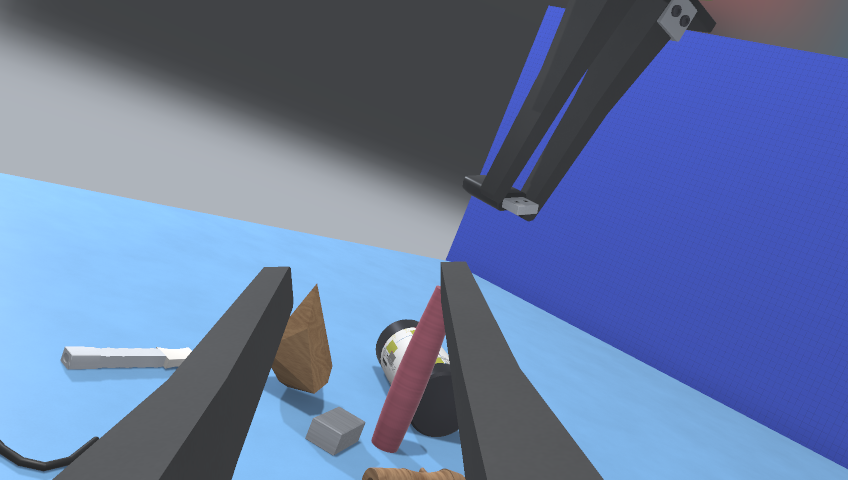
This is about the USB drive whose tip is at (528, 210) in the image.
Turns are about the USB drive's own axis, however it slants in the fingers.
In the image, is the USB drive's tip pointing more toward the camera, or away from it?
toward

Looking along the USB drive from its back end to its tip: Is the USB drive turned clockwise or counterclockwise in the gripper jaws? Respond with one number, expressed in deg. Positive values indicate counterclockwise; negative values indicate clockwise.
-28.2
